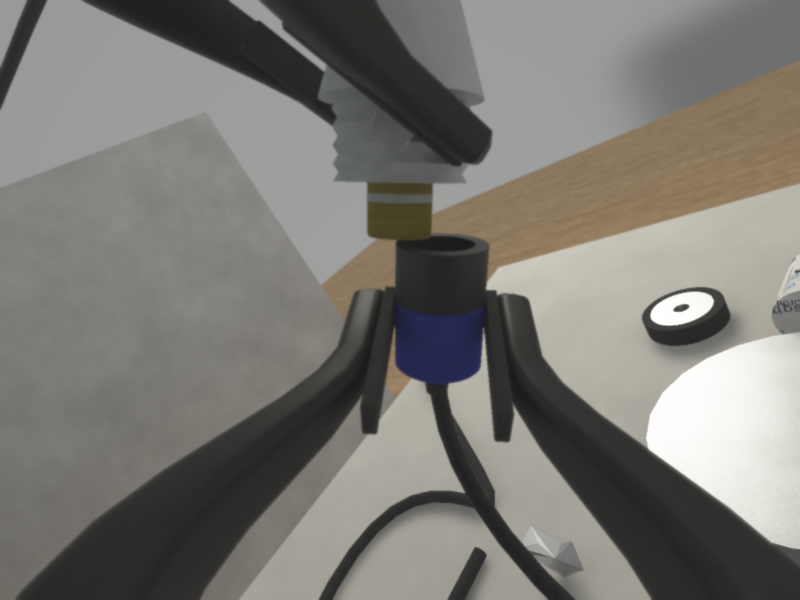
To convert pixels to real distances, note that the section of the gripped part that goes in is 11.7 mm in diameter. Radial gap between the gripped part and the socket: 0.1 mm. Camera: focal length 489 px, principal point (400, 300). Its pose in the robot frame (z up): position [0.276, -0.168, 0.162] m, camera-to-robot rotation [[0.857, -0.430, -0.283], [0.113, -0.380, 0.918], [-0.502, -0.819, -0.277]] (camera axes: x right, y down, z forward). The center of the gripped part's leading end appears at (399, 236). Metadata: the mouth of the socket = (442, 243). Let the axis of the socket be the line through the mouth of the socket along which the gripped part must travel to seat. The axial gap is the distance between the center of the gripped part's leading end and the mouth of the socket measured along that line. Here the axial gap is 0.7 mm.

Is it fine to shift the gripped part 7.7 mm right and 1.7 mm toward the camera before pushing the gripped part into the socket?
Not yet. Tilt the gripped part's tail end 6° toward the camera, pivoting on its leading end. Then make that move, and push it straight in.
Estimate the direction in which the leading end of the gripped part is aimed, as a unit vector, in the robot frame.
[-0.50, -0.15, -0.85]
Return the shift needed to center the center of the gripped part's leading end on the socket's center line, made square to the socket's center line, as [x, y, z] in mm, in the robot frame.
[6.8, -1.2, -3.9]
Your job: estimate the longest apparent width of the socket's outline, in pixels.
67 px
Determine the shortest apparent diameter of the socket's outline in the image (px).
16 px
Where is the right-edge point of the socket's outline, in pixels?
(475, 243)
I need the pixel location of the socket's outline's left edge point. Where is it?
(408, 242)
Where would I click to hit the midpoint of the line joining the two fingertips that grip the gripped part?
(423, 147)
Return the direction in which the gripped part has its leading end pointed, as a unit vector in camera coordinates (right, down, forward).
[-0.02, 0.97, 0.24]
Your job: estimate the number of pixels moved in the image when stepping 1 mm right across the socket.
5.6
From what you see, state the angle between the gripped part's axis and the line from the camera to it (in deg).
83°
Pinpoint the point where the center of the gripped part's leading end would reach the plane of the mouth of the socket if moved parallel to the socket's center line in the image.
(399, 240)
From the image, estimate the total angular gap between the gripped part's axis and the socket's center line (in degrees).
6°
